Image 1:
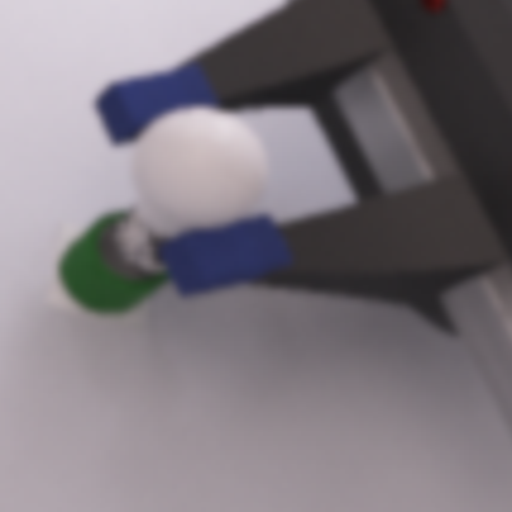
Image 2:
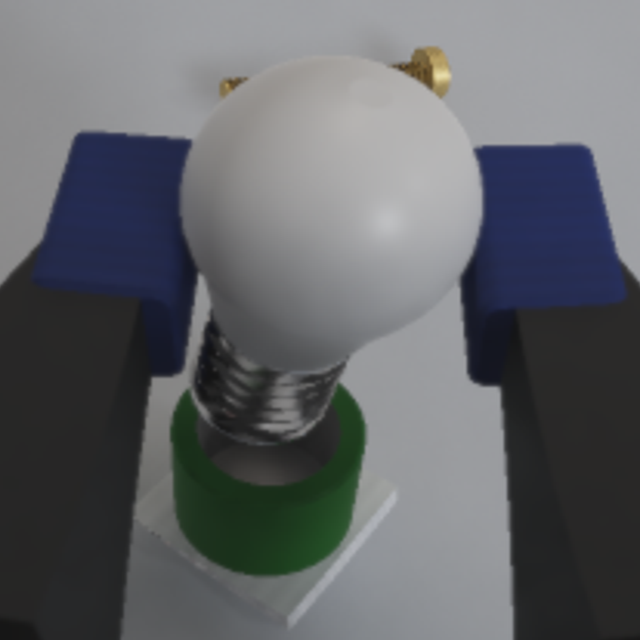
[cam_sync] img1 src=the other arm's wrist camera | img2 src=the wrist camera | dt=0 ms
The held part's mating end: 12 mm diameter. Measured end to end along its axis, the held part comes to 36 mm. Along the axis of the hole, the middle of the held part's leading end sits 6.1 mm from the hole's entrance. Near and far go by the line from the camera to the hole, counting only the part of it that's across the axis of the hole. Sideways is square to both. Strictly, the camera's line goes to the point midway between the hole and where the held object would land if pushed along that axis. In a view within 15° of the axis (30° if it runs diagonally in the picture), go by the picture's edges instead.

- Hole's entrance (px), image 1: (132, 249)
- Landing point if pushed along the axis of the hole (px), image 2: (254, 428)
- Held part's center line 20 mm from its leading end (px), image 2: (313, 247)
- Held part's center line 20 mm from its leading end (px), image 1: (186, 185)
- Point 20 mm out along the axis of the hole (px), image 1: (177, 209)
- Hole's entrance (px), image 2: (268, 427)
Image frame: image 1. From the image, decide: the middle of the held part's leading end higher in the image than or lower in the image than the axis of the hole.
Lower
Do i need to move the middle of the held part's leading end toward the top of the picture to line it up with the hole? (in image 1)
Yes
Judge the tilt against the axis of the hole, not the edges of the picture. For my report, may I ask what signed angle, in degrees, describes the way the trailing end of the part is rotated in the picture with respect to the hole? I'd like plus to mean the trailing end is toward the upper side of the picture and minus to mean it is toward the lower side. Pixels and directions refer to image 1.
+9°
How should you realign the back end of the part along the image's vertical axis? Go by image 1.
Tilt it down
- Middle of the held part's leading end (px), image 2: (256, 391)
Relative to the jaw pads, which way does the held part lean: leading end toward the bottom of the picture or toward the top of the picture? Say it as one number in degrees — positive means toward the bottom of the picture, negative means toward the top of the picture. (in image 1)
13
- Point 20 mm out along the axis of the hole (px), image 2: (277, 291)
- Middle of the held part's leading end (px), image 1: (149, 243)
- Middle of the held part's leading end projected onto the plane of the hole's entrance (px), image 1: (135, 255)
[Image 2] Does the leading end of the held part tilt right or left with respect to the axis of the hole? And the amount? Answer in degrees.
10° left
